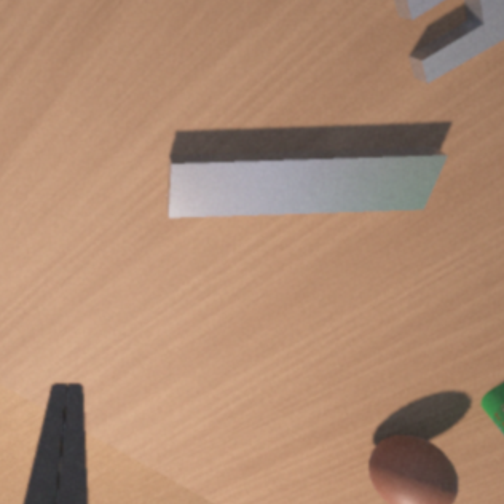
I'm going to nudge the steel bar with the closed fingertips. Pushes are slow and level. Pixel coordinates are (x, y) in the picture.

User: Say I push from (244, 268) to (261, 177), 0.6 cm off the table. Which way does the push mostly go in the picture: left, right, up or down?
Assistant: up

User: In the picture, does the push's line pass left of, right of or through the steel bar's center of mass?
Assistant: Left of it

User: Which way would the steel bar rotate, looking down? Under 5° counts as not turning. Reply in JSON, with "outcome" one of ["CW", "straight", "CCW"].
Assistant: {"outcome": "CW"}
